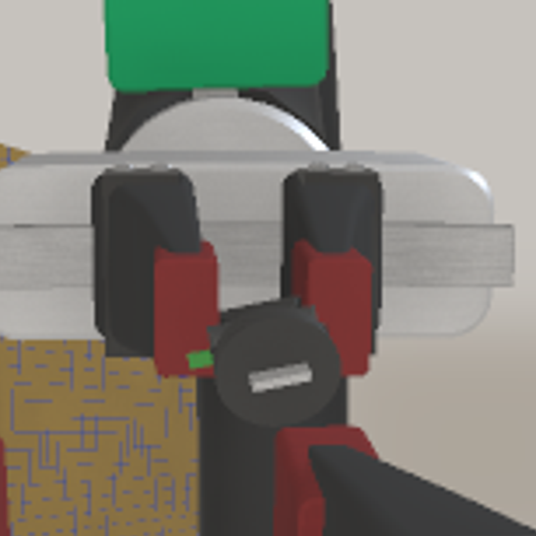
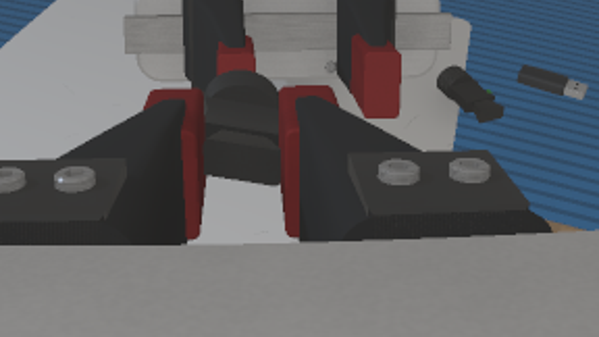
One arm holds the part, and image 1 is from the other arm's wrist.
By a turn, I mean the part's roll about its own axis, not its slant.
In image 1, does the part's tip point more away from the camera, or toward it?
Toward
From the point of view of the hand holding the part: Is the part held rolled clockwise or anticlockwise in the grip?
Clockwise
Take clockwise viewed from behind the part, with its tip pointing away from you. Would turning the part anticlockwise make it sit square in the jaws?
Yes
